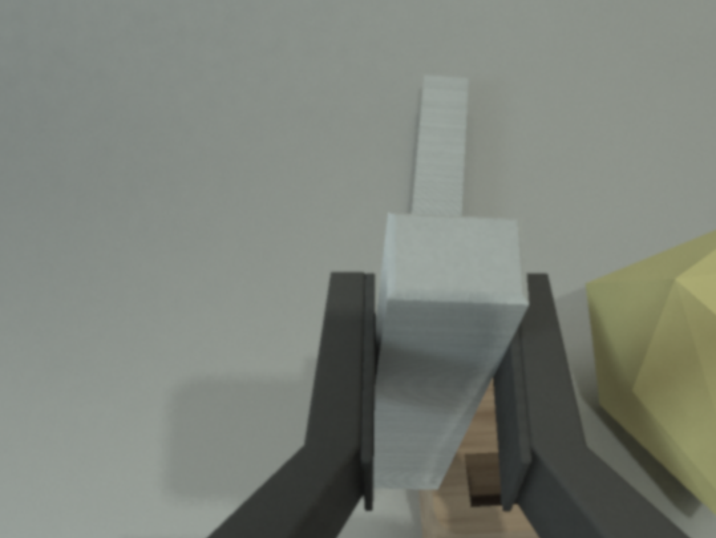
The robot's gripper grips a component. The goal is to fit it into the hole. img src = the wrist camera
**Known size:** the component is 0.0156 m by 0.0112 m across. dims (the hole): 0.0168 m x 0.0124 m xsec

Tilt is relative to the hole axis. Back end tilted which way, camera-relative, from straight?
Toward the camera.
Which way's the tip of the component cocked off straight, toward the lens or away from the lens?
Away
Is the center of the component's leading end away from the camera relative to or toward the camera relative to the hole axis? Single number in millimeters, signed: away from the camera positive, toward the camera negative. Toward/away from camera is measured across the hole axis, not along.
-6.4
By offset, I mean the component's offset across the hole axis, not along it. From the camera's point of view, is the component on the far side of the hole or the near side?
The near side
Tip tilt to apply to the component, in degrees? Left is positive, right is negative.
-4°
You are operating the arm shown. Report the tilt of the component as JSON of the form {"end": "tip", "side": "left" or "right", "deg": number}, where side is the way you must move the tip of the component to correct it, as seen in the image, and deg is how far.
{"end": "tip", "side": "right", "deg": 4}
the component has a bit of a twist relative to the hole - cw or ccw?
cw
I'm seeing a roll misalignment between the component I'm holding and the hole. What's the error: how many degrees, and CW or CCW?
4° CW
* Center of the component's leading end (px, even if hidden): (399, 463)
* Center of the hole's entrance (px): (505, 478)
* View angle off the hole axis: 22°
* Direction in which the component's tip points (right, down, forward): [-0.07, 0.40, 0.91]
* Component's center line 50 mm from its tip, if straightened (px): (406, 342)
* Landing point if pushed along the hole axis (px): (398, 480)
